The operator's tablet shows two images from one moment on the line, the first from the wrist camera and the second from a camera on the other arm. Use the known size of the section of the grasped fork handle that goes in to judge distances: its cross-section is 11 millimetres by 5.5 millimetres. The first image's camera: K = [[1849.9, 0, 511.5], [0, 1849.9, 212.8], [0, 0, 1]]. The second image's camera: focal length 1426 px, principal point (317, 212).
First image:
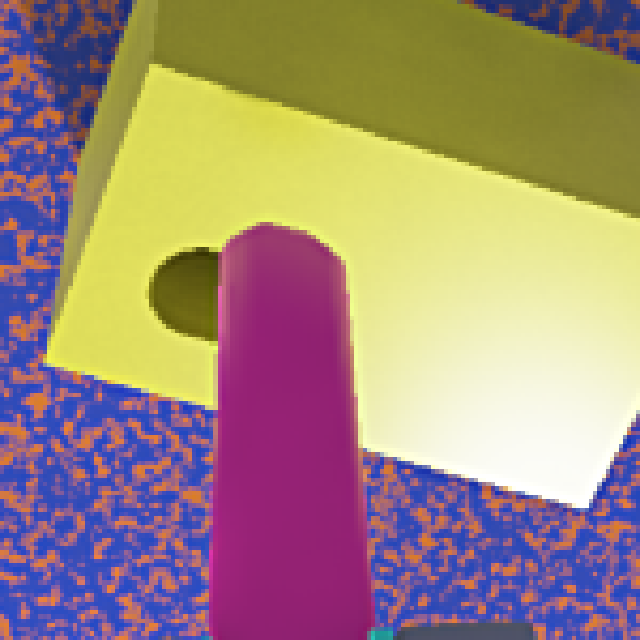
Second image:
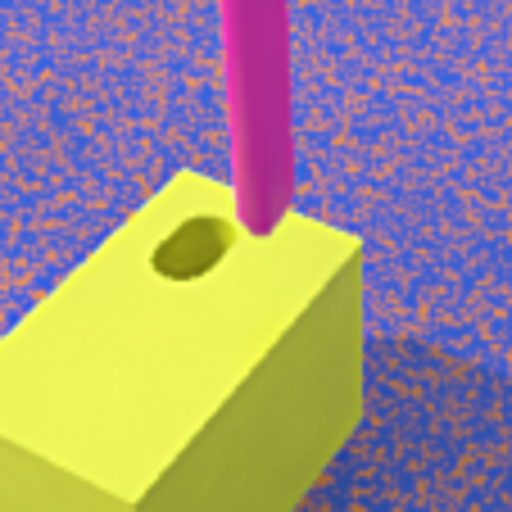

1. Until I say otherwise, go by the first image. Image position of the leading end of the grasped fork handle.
(283, 242)
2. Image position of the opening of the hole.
(229, 301)
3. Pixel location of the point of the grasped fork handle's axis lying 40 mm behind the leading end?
(290, 539)
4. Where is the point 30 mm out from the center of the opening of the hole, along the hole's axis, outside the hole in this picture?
(224, 498)
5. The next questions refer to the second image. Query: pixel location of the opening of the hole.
(194, 247)
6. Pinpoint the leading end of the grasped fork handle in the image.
(266, 224)
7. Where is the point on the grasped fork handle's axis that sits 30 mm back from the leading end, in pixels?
(257, 48)
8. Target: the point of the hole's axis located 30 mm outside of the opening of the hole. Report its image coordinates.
(178, 85)
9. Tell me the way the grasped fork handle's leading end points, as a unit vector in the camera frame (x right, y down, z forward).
[0.02, 0.75, 0.66]
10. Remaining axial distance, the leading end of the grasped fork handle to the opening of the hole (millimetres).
11.2 mm
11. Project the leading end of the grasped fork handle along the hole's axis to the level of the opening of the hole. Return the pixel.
(269, 280)
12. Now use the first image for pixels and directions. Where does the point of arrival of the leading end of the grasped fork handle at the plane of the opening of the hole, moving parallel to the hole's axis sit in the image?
(281, 181)
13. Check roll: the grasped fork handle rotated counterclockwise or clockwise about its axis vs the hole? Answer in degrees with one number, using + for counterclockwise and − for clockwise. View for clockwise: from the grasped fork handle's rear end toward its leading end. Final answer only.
3
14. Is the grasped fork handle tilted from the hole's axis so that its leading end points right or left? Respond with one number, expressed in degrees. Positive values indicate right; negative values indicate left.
0
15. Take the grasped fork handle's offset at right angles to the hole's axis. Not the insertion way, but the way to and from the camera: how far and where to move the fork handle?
12.9 mm farther from the camera
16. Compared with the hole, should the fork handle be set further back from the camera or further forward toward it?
Further back
